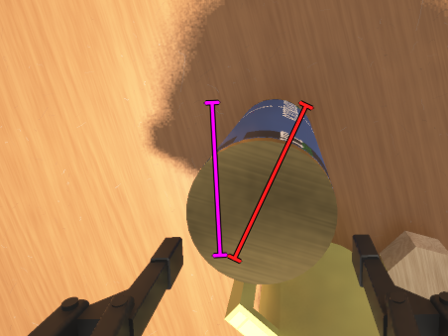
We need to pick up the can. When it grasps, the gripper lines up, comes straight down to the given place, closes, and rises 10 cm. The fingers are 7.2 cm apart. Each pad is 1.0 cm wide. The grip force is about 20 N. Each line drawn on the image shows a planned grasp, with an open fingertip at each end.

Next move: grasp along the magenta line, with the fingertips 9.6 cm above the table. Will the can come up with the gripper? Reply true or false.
false
